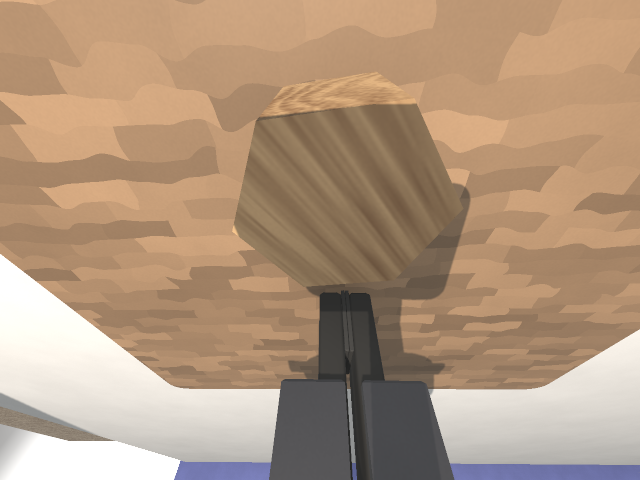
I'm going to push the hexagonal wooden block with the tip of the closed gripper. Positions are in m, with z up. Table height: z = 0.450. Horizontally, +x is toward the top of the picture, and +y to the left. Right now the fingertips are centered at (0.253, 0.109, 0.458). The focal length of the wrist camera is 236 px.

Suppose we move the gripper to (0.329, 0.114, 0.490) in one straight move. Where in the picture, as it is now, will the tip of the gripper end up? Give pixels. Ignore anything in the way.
(359, 185)

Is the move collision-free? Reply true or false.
false
